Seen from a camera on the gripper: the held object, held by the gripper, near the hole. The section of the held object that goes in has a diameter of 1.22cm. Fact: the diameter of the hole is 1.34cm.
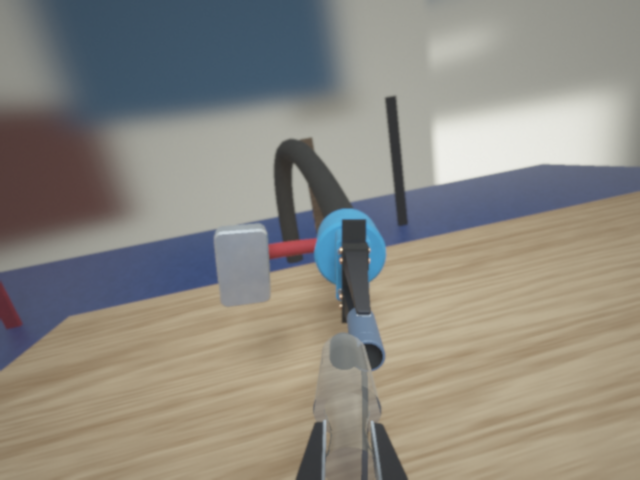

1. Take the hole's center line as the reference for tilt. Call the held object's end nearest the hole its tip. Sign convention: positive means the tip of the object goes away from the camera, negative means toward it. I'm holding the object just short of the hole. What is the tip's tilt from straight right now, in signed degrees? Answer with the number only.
-5
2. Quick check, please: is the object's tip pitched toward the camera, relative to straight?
Yes
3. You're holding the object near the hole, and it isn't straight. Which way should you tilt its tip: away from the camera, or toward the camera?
away
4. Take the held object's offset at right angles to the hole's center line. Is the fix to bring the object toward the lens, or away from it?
Away from the lens, 8.1 mm.
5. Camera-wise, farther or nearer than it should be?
Nearer
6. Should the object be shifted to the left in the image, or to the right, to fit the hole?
It should be shifted to the right.
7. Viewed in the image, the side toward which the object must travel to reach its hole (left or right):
Right
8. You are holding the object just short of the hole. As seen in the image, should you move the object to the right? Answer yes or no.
Yes
